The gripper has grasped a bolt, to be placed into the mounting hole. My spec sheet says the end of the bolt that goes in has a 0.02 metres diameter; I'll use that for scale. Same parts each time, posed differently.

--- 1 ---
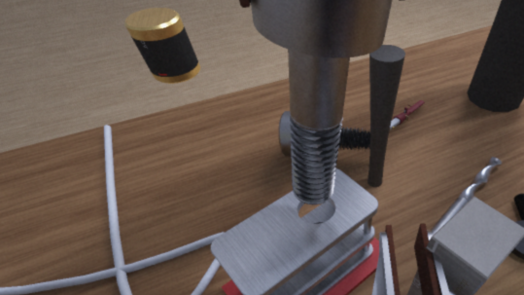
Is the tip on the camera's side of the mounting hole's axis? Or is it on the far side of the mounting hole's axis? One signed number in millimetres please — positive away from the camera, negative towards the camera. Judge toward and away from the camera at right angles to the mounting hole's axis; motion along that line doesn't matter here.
-4
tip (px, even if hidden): x=312, y=190
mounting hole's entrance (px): x=316, y=208
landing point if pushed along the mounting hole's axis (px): x=316, y=214
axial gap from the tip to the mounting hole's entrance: 19 mm

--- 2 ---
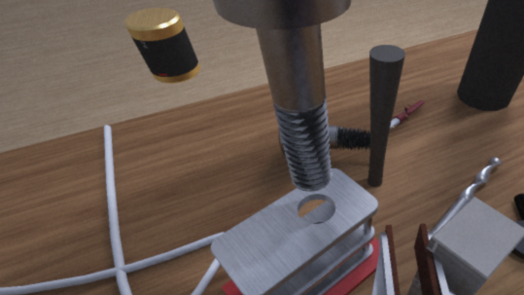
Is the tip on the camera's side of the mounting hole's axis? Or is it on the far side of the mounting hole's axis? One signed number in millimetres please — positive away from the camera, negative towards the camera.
0
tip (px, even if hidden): x=311, y=177
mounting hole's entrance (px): x=316, y=208
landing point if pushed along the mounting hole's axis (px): x=316, y=208
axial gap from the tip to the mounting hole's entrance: 23 mm

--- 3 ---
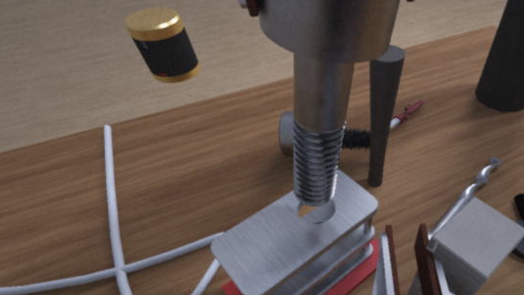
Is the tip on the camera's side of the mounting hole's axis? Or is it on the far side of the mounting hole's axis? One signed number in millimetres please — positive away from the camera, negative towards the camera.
-5
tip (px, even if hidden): x=313, y=192
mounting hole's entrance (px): x=316, y=208
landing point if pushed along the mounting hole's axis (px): x=317, y=214
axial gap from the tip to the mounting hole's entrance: 18 mm

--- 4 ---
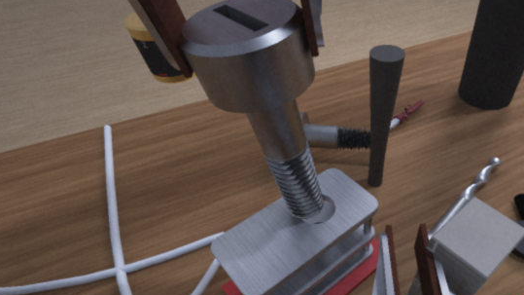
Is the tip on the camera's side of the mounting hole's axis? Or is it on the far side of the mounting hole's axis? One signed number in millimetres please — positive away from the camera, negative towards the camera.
2
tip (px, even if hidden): x=306, y=205
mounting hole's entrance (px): x=316, y=208
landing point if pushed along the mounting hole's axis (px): x=306, y=206
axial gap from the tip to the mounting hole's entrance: 1 mm

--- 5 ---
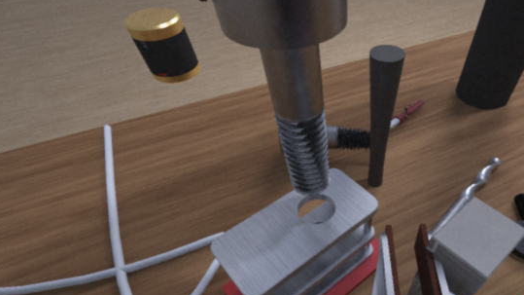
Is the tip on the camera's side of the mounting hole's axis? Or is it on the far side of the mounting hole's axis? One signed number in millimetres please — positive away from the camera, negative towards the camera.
3
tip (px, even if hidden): x=311, y=181
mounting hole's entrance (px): x=316, y=208
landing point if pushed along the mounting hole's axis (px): x=314, y=204
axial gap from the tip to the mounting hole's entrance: 18 mm

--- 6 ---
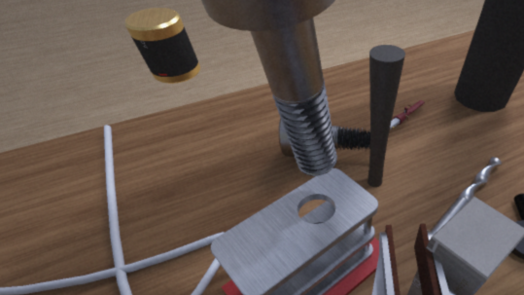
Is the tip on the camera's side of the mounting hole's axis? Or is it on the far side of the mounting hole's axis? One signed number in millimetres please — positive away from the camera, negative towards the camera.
8
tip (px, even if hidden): x=317, y=160
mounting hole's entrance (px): x=316, y=208
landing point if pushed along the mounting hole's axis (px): x=321, y=197
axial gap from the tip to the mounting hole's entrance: 27 mm

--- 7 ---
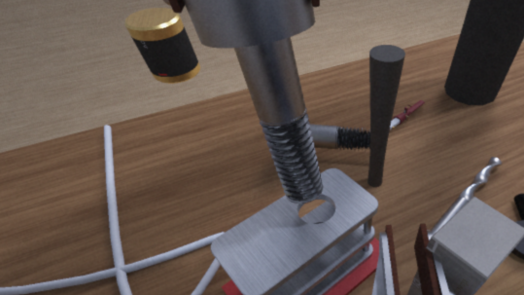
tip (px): x=304, y=191
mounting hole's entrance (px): x=316, y=208
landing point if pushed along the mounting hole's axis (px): x=307, y=208
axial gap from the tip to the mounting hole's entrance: 14 mm

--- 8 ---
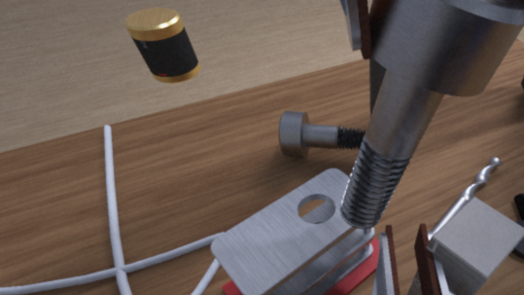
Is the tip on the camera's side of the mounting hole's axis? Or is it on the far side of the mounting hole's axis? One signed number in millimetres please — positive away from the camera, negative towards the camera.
-18
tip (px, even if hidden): x=359, y=213
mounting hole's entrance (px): x=316, y=208
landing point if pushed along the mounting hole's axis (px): x=358, y=232
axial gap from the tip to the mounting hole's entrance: 16 mm
